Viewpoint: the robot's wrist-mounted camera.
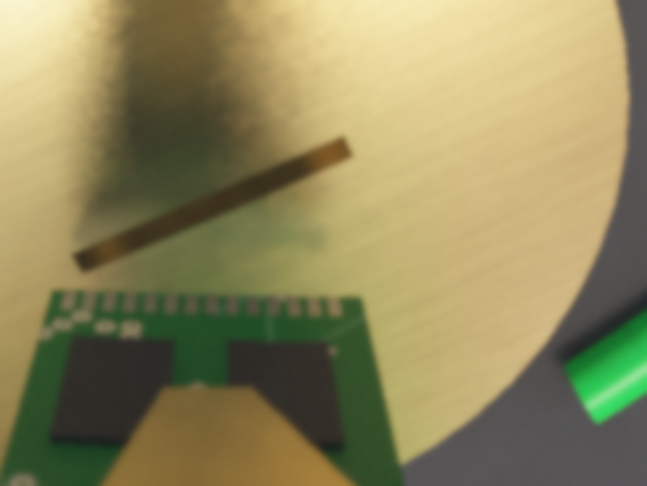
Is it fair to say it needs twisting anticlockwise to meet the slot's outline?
Yes

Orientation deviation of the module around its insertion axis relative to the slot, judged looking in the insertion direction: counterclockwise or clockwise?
clockwise

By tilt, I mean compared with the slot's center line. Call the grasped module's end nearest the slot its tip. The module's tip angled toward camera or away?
away

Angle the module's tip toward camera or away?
toward

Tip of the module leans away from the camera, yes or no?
Yes

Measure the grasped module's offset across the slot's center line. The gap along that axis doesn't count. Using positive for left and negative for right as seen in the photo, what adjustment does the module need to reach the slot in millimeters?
-1.2 mm

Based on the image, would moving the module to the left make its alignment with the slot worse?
Yes

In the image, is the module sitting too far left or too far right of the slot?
Left

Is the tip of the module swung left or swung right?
It's swung right.

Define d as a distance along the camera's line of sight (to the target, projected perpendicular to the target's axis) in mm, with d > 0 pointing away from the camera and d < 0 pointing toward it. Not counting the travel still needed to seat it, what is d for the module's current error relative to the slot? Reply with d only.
4.8

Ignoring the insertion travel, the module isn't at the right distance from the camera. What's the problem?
It's too far from the camera.

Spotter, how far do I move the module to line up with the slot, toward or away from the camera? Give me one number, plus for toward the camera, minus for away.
+4.8 mm
